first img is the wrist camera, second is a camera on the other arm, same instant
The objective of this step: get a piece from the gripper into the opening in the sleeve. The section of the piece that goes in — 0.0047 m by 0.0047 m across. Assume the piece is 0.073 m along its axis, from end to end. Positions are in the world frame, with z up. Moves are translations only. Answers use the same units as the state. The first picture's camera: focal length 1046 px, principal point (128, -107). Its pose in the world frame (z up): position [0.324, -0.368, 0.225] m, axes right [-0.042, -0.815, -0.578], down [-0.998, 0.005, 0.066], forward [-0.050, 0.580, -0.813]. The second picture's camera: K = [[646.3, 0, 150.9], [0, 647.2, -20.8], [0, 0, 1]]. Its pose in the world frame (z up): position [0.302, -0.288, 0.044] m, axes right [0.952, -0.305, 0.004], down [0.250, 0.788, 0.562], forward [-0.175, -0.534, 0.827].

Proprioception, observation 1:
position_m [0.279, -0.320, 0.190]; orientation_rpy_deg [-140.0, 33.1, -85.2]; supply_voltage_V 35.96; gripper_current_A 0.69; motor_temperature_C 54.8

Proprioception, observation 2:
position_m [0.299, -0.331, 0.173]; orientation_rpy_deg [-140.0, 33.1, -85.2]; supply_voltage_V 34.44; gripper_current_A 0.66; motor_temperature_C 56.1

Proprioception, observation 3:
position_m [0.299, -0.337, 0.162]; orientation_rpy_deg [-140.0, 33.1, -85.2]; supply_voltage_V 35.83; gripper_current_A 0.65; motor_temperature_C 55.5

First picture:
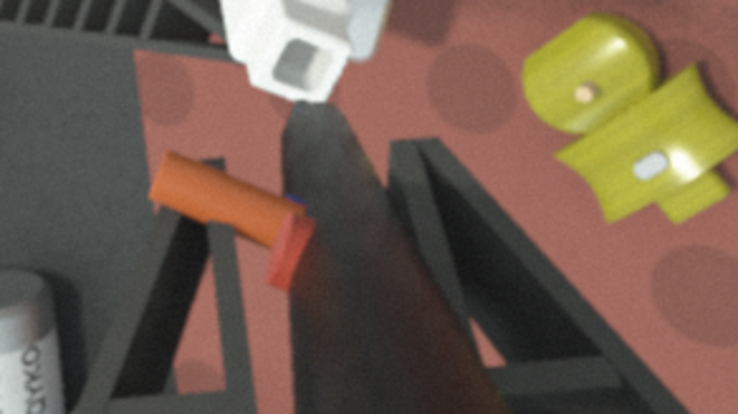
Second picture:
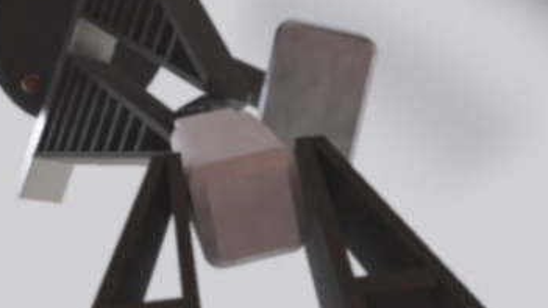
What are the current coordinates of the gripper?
[0.299, -0.337, 0.162]

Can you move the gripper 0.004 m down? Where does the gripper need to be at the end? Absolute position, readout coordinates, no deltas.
[0.299, -0.337, 0.158]
